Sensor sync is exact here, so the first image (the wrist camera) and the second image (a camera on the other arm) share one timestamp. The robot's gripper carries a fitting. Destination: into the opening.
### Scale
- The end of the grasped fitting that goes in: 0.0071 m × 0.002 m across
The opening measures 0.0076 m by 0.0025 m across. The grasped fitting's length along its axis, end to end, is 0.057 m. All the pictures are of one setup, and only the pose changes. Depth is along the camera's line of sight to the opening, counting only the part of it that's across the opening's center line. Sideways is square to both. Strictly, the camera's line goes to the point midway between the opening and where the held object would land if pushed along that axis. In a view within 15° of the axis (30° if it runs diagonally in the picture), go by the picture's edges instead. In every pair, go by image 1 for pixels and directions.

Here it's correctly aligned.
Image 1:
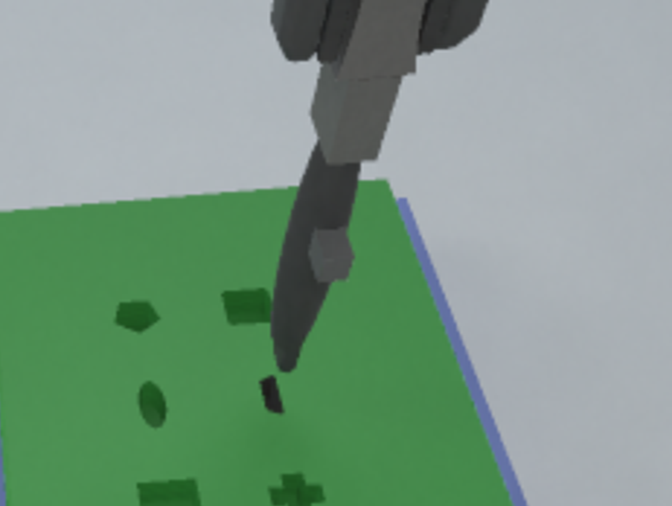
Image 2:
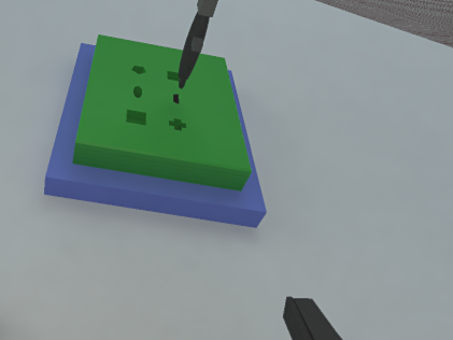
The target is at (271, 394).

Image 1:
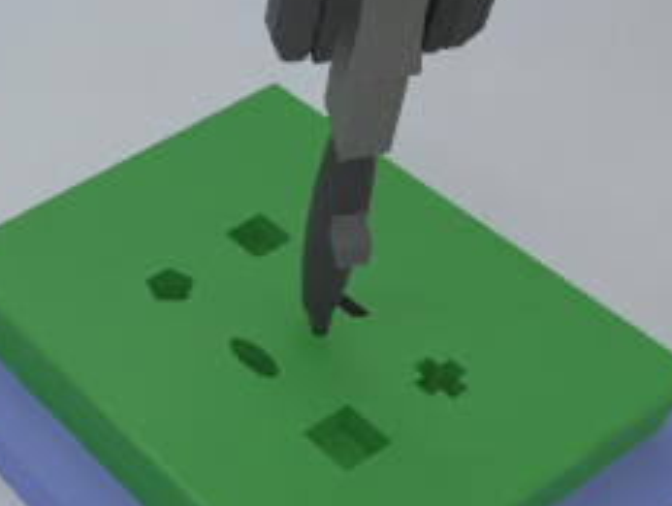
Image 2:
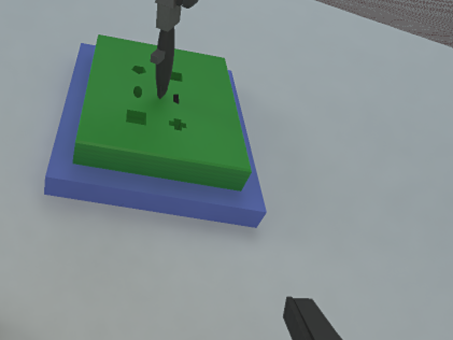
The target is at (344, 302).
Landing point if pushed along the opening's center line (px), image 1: (313, 326)

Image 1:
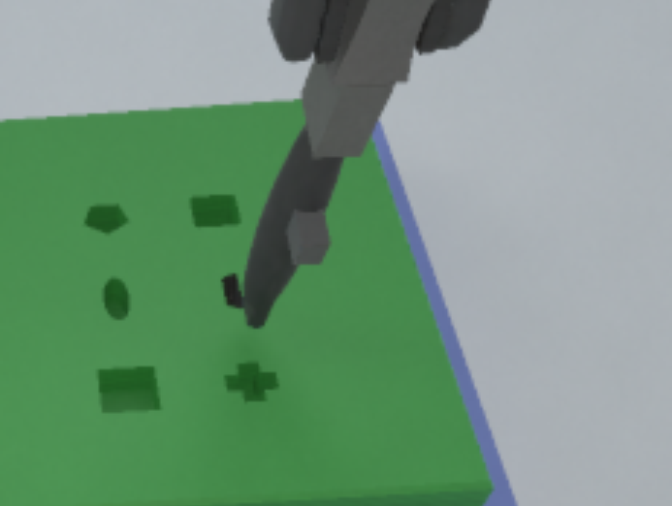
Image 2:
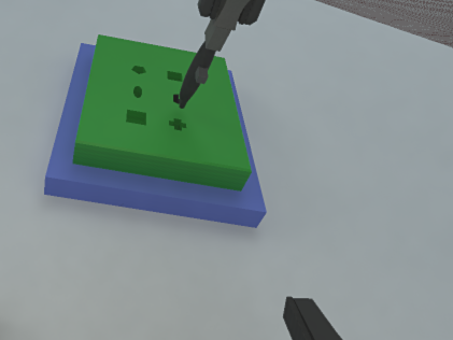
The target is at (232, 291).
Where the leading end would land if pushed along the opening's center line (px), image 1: (245, 331)

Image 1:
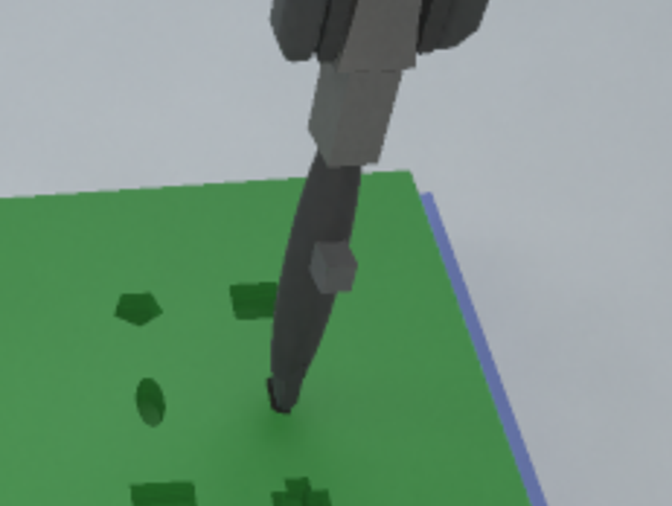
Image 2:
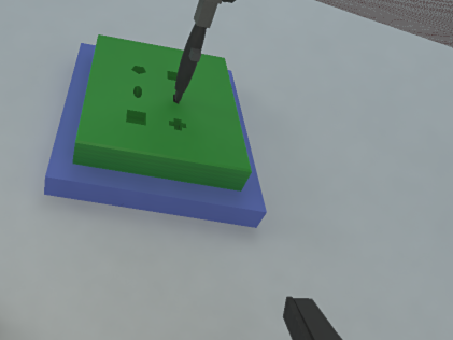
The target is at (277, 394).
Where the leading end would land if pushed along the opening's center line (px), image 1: (280, 402)

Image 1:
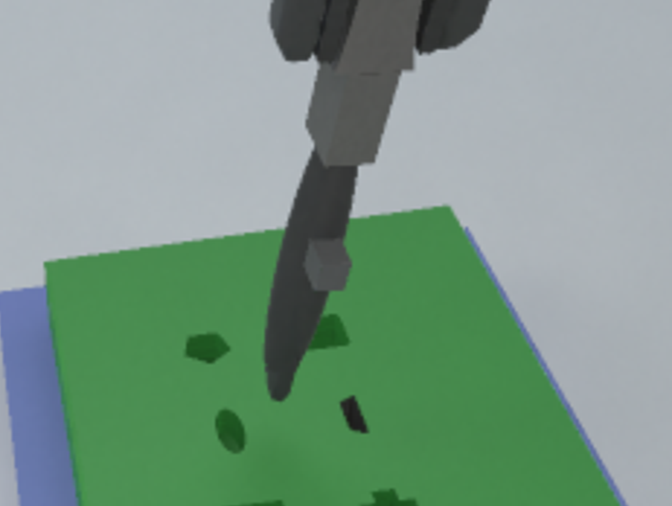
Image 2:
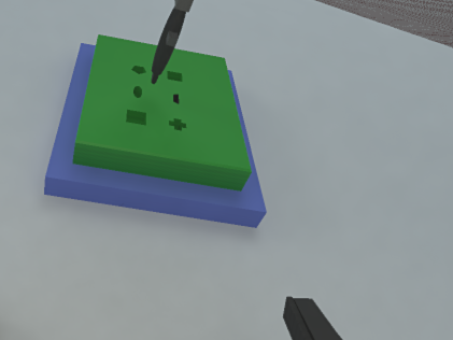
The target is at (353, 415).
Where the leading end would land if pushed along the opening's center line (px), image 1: (267, 427)
